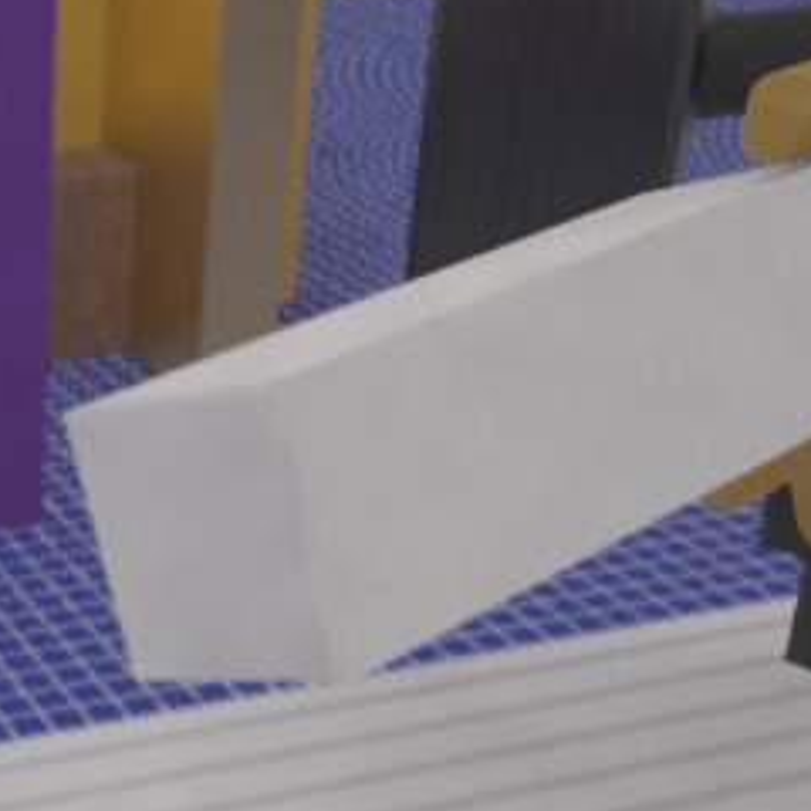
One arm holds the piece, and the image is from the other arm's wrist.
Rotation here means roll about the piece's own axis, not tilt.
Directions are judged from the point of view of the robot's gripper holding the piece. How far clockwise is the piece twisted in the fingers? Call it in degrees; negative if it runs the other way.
+23

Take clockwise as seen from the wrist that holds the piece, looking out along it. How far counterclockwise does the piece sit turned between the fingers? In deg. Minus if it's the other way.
-23

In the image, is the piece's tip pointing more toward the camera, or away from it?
toward

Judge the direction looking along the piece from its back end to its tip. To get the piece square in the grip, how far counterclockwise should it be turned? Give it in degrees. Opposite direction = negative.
+23

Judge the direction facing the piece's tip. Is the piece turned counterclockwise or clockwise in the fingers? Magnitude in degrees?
23° counterclockwise
